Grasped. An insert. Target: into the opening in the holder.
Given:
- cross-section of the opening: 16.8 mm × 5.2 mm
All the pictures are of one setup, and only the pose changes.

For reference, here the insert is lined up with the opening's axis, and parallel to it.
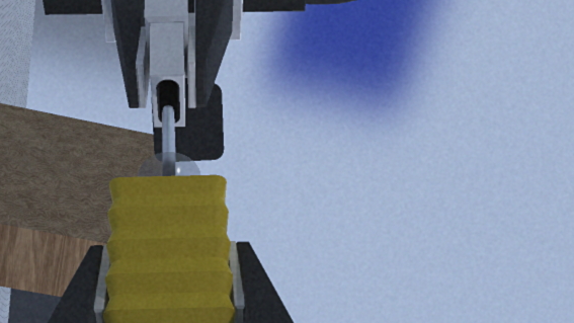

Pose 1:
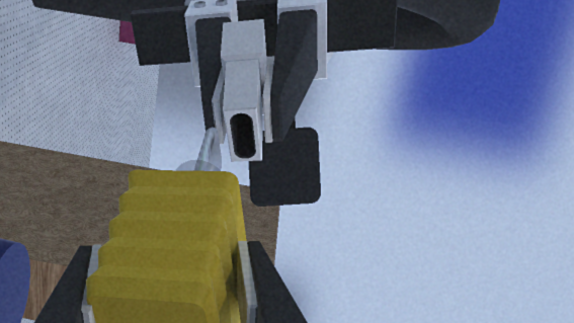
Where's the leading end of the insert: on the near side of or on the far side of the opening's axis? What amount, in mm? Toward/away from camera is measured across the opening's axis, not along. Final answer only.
Far side, 1.3 mm
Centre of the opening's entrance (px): x=243, y=136
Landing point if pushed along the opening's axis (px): x=215, y=138
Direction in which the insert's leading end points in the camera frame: [0.21, -0.74, 0.64]
